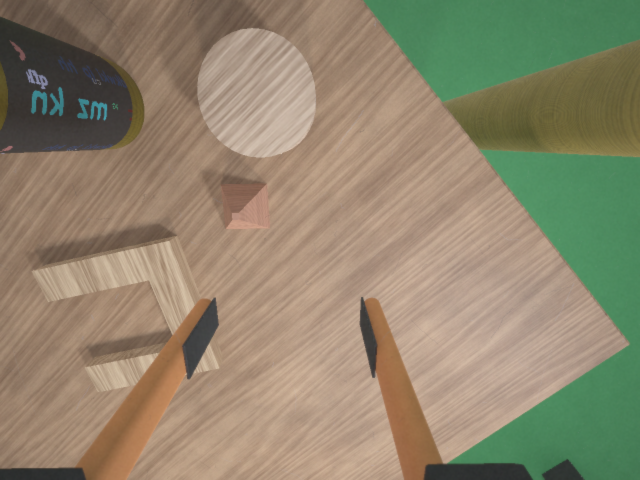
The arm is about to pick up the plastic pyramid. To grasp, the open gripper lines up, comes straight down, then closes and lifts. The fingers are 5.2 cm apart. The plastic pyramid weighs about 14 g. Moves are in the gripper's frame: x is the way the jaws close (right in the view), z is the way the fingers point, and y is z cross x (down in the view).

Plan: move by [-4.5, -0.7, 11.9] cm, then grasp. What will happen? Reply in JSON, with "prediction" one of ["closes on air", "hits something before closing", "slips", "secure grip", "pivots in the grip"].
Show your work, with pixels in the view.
Open fingertips: [203, 217] and [275, 217]
Their height above the table: 1.6 cm
Way in: clear.
The fingers overlap it by 1.6 cm from their tips.
Width at the pads: 1.9 cm
Once gripped, the pads press on it about 25° from head-on.
Weight: about 14 g
Center of mass: [243, 209], 0.4 cm horizontally from the middle of where it's gripped
The pads can hold that.
Answer: {"prediction": "secure grip"}

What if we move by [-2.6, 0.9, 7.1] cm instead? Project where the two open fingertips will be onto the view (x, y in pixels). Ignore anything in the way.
[210, 261] and [298, 261]

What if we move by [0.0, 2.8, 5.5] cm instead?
[252, 304] and [344, 303]

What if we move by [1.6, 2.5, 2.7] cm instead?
[273, 327] and [383, 327]

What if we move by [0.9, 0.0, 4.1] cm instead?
[260, 267] and [366, 267]

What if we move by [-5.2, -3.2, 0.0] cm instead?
[49, 226] and [207, 225]

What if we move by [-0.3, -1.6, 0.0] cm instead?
[203, 269] and [353, 269]

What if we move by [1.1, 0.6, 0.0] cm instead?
[247, 326] and [387, 326]

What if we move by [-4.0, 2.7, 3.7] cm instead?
[164, 321] and [268, 320]
